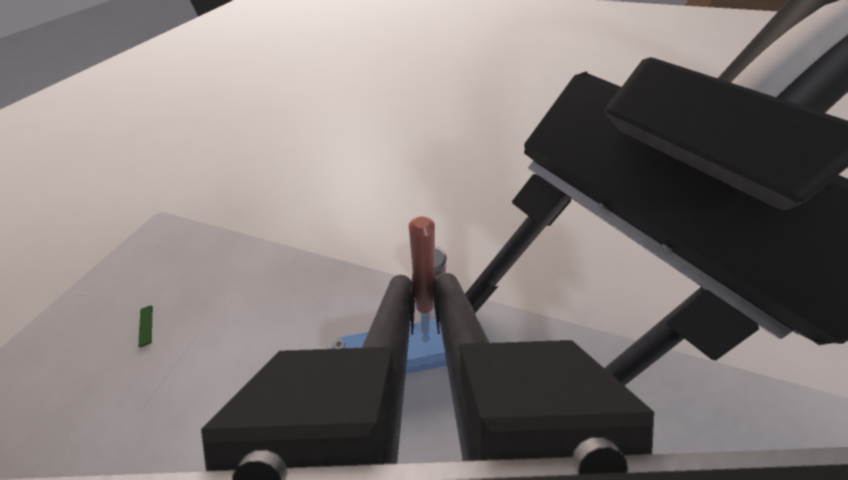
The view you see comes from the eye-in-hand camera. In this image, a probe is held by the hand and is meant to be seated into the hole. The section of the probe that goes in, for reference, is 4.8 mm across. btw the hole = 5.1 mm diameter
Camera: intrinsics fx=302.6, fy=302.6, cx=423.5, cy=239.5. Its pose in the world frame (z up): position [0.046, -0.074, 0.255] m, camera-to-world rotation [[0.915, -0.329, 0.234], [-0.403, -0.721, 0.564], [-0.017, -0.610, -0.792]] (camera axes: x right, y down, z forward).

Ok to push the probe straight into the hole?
Yes. It's lined up and straight, so slide it straight in.
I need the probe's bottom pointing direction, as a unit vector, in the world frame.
[0.00, 0.00, -1.00]
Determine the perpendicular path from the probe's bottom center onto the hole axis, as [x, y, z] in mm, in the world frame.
[0.1, 0.0, 0.0]
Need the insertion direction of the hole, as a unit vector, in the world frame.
[0.00, 0.00, -1.00]
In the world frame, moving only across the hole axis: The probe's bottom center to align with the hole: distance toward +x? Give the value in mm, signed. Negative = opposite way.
0
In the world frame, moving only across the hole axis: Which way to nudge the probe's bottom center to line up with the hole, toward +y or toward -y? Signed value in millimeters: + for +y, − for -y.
0
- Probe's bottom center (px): (425, 335)
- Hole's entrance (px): (425, 338)
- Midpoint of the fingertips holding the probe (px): (424, 290)
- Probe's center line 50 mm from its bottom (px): (424, 297)
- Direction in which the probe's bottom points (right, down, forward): [0.02, 0.61, 0.79]
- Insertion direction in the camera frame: [0.02, 0.61, 0.79]
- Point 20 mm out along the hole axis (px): (425, 326)
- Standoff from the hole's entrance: 5 mm
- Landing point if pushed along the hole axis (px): (425, 338)
